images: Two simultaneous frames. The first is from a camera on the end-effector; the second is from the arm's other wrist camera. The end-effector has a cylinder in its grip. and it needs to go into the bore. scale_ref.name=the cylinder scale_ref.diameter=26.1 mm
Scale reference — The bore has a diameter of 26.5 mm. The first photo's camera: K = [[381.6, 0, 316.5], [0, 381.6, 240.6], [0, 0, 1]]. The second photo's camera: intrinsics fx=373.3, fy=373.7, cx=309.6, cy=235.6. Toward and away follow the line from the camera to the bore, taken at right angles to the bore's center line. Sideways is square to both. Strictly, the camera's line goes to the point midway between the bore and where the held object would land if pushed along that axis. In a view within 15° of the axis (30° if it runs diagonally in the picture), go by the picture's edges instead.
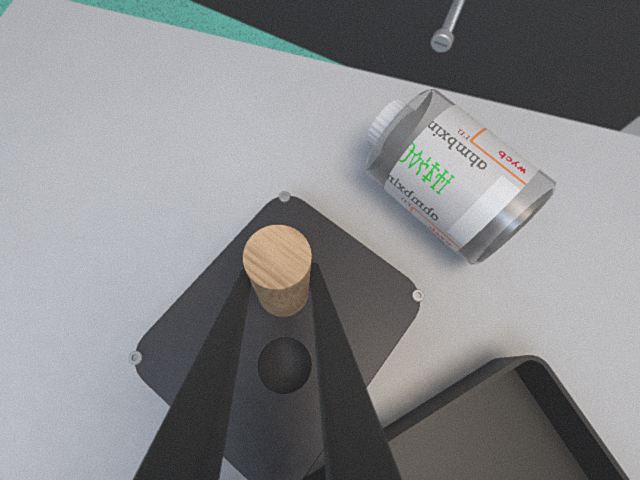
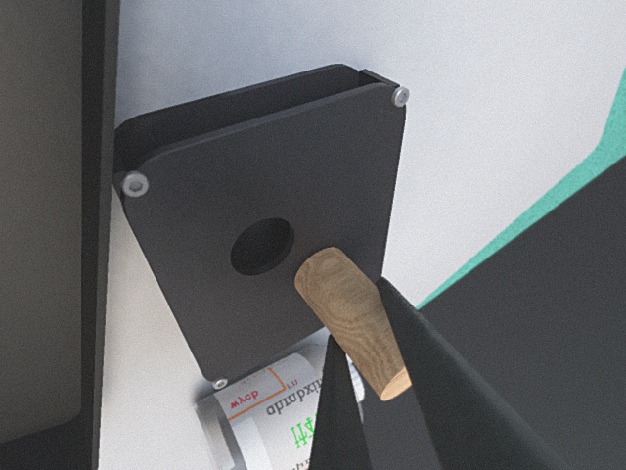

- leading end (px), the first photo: [283, 291]
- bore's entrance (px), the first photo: [284, 364]
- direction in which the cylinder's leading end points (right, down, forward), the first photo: [-0.04, 0.36, 0.93]
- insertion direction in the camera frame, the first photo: [-0.03, 0.34, 0.94]
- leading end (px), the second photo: [319, 270]
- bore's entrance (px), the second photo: [263, 247]
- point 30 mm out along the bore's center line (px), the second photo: [306, 303]
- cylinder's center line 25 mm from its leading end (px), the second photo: [354, 310]
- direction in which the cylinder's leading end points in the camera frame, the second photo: [-0.54, -0.59, 0.60]
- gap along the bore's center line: 0.6 mm
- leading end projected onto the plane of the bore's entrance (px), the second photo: [319, 270]
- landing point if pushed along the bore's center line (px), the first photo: [283, 291]
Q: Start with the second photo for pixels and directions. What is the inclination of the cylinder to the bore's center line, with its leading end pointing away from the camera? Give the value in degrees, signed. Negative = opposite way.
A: -2
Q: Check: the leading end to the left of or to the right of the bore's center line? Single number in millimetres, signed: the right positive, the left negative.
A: +11.4
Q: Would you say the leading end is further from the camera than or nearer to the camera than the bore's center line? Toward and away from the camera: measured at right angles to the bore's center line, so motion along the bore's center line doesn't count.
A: further
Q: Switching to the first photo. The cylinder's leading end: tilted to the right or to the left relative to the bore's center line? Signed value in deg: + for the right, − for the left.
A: -1
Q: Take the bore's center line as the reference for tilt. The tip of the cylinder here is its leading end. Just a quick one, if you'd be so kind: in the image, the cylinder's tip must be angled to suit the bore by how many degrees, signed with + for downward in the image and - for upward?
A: -2°
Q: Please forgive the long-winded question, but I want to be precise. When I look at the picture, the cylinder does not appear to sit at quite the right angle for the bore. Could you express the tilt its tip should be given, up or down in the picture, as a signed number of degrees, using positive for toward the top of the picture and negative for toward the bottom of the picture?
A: +2°
